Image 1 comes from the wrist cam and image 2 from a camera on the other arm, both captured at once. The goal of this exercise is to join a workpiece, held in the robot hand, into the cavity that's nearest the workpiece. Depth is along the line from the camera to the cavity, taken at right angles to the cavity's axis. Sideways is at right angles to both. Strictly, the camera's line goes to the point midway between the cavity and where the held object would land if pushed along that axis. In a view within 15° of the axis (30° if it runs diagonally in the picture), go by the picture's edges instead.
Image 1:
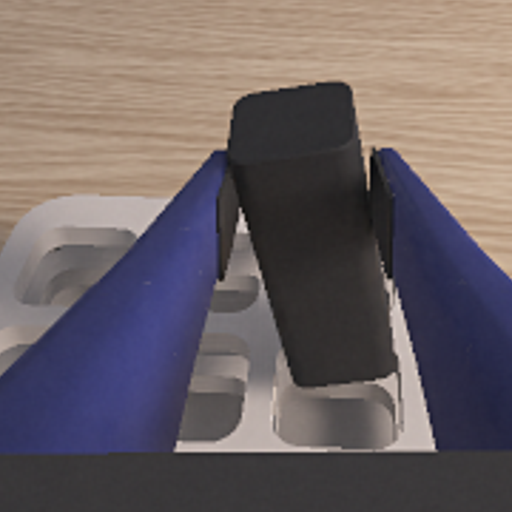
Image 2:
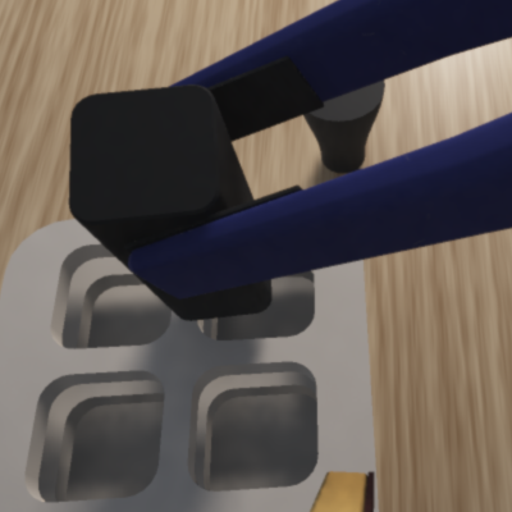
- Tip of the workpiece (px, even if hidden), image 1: [342, 342]
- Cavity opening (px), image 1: [337, 389]
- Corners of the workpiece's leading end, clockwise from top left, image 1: [294, 310], [386, 299], [395, 377], [293, 389]
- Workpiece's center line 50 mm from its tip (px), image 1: [307, 190]
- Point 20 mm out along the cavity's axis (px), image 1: [339, 336]
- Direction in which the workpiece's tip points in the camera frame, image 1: [0.17, 0.82, 0.54]
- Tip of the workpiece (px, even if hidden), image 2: [222, 271]
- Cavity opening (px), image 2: [256, 285]
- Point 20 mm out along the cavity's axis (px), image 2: [245, 249]
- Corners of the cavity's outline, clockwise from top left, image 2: [202, 239], [313, 233], [315, 335], [195, 342]
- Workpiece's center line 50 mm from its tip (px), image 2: [172, 195]
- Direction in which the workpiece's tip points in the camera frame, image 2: [-0.02, 0.33, 0.95]
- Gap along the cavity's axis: 7.8 mm
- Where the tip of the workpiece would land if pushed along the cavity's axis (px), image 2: [227, 284]
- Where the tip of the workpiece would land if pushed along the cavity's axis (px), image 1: [341, 361]
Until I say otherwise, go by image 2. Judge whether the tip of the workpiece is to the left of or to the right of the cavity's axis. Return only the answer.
Left
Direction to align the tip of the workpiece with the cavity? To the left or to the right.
Right
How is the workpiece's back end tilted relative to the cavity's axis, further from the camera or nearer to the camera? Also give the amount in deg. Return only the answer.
Nearer, 9°
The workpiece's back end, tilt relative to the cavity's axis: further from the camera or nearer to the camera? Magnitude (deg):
Nearer, 9°
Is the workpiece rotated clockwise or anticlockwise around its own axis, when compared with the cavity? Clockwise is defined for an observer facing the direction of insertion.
Anticlockwise
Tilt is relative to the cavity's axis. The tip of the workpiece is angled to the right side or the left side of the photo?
It is angled to the right side.
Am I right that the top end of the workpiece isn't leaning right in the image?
Yes
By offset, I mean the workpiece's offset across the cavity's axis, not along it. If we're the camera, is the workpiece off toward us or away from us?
away from us
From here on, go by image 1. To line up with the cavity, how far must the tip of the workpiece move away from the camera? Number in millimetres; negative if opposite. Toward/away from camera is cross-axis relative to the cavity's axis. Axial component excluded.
-8.2
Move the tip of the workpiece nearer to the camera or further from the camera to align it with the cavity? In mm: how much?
Nearer, 8.2 mm
